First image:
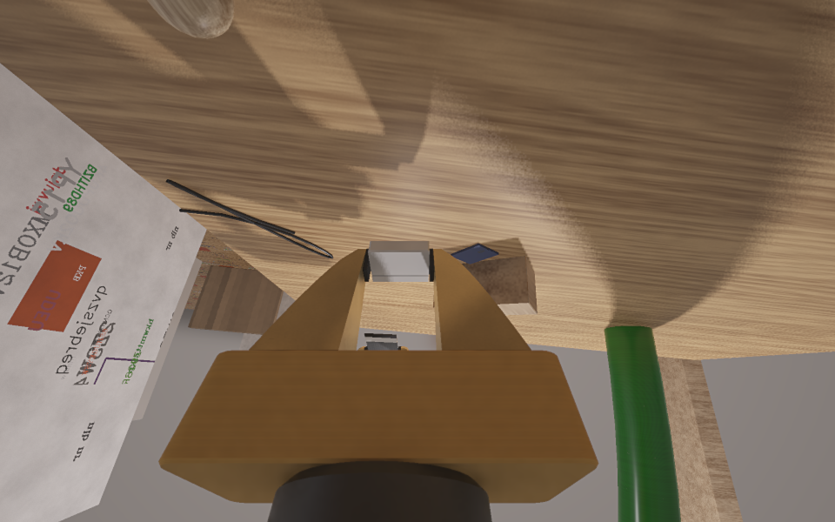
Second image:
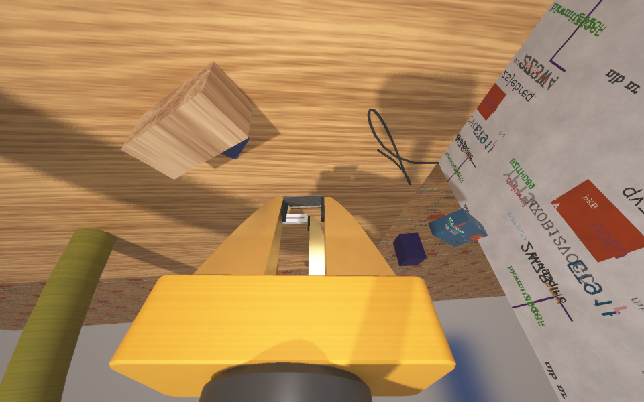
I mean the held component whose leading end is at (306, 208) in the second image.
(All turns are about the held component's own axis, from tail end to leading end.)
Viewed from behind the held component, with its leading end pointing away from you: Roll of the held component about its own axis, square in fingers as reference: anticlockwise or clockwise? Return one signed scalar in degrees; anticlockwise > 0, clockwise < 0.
3
